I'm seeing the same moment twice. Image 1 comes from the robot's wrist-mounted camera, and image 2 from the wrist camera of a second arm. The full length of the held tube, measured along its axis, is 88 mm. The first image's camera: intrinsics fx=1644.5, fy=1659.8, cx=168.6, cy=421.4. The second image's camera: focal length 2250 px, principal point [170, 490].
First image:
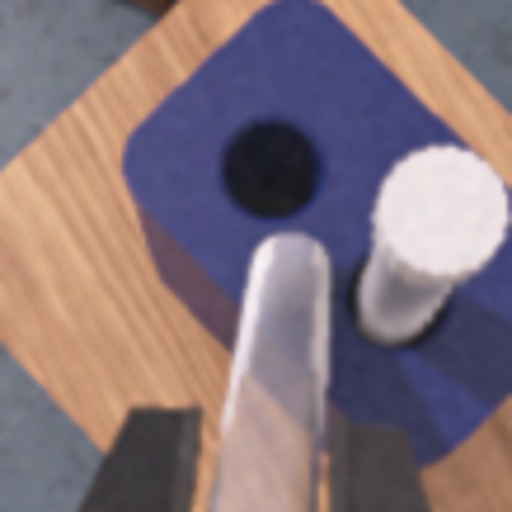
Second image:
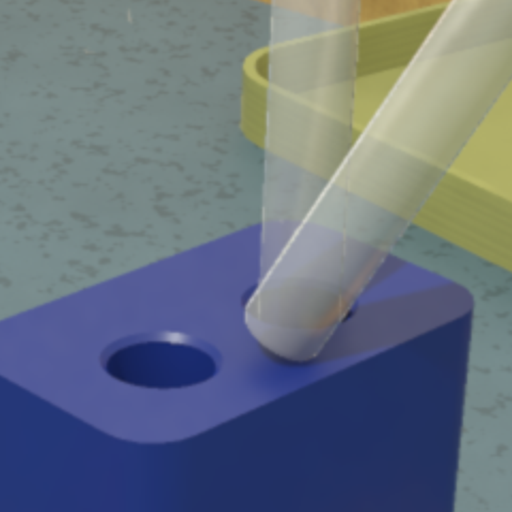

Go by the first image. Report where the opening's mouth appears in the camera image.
[272, 168]

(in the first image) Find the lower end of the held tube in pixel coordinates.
[291, 269]

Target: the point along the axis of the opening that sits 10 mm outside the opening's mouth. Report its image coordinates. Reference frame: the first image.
[273, 148]

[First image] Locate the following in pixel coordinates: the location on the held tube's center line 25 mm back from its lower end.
[282, 343]

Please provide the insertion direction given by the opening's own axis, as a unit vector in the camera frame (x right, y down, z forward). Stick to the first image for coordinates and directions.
[0.05, 0.09, 0.99]

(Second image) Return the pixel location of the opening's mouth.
[161, 359]

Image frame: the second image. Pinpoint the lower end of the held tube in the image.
[278, 335]

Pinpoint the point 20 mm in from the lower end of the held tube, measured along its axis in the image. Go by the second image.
[375, 194]

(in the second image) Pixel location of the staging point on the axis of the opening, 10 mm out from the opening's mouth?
[163, 277]

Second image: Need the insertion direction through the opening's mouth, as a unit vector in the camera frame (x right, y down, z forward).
[-0.02, 0.86, 0.51]

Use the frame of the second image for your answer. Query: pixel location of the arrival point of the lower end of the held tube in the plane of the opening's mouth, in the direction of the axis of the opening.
[277, 353]

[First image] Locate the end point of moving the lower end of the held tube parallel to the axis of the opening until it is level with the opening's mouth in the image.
[291, 272]

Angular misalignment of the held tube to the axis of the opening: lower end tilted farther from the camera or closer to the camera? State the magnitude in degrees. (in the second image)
3° farther

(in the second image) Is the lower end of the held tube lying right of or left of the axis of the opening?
right

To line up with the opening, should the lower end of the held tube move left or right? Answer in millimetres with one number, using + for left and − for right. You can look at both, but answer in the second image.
12.8

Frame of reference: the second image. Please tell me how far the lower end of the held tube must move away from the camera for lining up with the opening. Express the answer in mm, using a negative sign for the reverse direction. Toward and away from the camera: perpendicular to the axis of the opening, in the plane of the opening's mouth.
-2.6

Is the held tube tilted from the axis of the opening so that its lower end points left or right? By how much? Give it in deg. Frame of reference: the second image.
29° left

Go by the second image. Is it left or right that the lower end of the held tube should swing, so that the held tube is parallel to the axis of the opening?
right
